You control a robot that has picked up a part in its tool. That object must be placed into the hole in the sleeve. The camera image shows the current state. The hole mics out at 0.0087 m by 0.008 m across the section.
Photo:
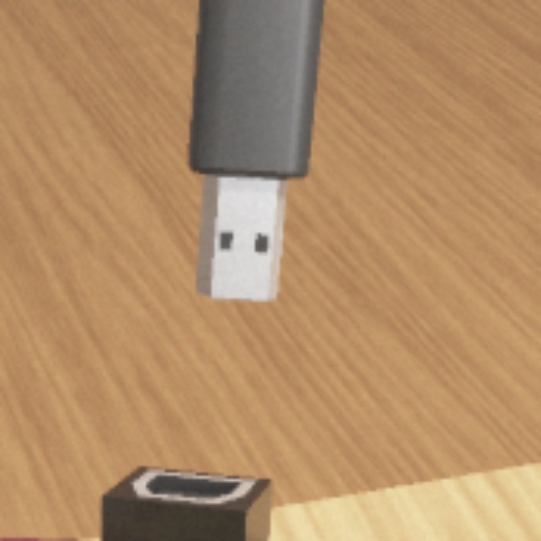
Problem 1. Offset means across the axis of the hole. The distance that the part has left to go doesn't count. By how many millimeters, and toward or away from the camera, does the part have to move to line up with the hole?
8.5 mm toward the camera.
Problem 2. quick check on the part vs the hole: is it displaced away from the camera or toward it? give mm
away from the camera, 8.5 mm
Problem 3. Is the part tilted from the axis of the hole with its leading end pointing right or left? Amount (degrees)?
2° left
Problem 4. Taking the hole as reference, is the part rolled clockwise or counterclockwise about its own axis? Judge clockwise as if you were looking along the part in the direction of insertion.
counterclockwise
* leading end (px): (236, 296)
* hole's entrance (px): (190, 487)
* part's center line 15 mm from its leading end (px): (248, 143)
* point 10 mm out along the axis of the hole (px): (194, 387)
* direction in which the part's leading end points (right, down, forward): [-0.06, 0.97, 0.25]
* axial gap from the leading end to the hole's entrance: 17.9 mm
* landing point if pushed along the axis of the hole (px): (226, 469)
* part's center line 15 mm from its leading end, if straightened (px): (244, 143)
